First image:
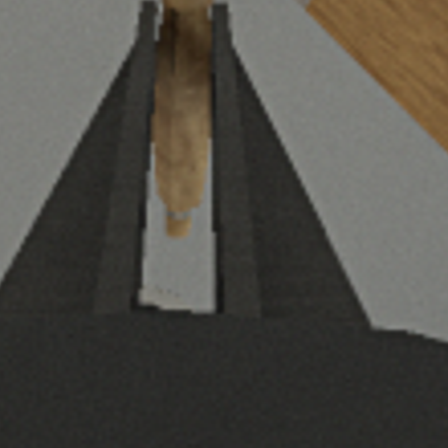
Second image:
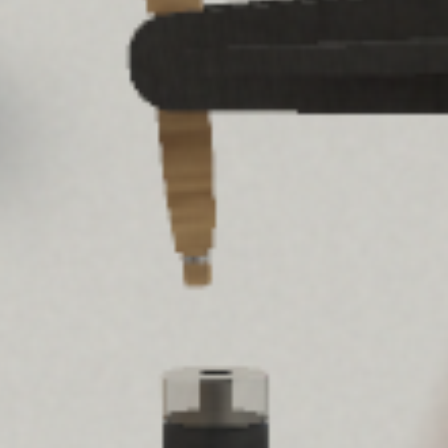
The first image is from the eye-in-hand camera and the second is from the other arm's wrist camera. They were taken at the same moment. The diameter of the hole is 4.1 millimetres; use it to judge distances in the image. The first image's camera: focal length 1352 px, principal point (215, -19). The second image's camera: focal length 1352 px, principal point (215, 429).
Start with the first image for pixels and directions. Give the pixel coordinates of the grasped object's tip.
(177, 232)
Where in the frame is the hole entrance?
(150, 311)
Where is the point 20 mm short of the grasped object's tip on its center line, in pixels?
(182, 98)
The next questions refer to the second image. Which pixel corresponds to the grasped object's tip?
(198, 283)
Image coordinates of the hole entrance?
(215, 372)
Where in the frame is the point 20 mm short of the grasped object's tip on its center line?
(185, 126)
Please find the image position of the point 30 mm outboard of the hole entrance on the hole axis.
(215, 134)
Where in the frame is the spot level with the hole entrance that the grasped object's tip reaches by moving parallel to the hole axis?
(198, 370)
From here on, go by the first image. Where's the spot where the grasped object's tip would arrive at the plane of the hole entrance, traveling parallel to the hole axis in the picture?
(158, 301)
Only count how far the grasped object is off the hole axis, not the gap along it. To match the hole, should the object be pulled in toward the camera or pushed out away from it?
Pulled in
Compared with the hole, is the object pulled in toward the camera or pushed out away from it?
Pushed out
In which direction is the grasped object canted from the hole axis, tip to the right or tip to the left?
Right
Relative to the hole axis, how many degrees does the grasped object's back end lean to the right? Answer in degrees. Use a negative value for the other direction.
-11
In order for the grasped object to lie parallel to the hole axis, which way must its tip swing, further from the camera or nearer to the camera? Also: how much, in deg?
1 degree nearer
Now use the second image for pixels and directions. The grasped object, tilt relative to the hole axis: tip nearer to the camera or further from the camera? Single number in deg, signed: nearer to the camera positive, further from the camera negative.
-10
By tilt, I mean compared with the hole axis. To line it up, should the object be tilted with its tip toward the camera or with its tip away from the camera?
Tilt it 10° with its tip toward the camera.
